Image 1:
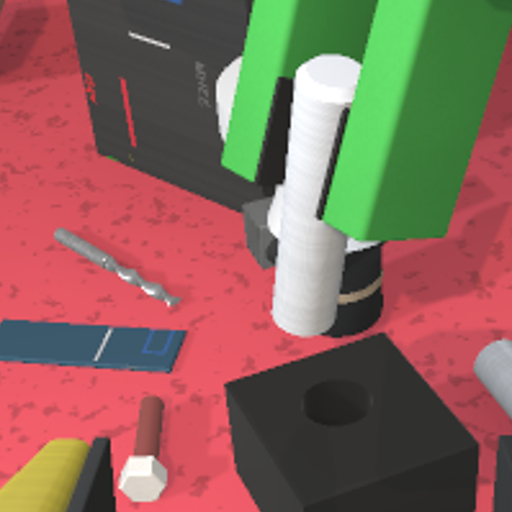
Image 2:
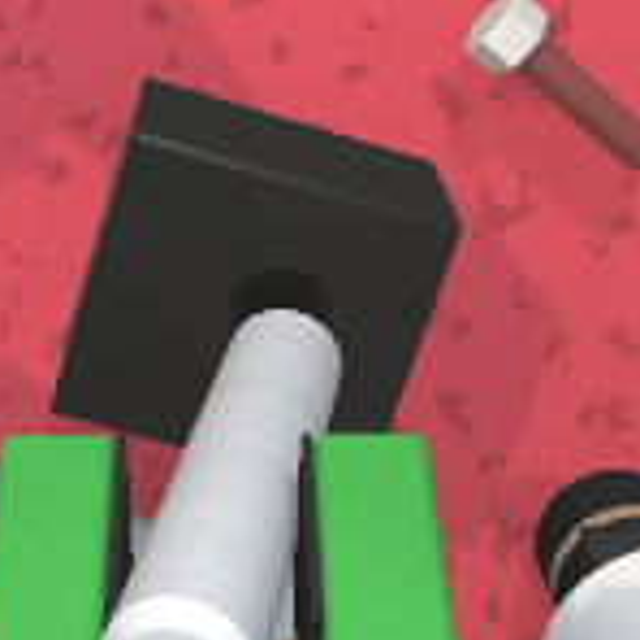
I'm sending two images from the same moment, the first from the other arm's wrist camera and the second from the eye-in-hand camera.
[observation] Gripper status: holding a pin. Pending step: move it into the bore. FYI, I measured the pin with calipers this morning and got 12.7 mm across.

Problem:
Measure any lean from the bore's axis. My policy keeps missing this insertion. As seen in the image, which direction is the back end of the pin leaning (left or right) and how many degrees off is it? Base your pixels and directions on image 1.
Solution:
Right, 8 degrees
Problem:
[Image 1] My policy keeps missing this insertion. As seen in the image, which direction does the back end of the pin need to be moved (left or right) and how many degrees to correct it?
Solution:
Left, 8 degrees
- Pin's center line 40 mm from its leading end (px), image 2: [215, 562]
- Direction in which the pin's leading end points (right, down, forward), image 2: [0.19, -0.26, 0.95]
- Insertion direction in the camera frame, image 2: [-0.01, -0.24, 0.97]
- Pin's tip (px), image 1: [302, 319]
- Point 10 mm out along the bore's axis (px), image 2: [283, 358]
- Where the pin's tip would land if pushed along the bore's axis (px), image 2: [277, 265]
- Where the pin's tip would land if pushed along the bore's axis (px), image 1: [309, 420]
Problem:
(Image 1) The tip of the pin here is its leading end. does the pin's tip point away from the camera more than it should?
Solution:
yes
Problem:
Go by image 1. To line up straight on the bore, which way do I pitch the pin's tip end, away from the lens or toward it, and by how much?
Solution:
Toward the lens, 8°
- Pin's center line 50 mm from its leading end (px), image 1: [331, 102]
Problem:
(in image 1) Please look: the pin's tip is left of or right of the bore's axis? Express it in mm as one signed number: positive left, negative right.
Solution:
6.1
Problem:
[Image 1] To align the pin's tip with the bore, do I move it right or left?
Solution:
Right
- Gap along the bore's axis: 27.2 mm
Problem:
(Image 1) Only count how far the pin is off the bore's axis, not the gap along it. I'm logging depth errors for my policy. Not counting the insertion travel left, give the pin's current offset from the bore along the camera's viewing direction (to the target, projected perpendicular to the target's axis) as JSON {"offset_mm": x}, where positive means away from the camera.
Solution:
{"offset_mm": -5.6}
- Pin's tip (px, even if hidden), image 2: [287, 356]
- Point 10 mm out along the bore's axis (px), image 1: [335, 366]
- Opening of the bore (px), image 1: [336, 402]
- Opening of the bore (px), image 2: [280, 324]
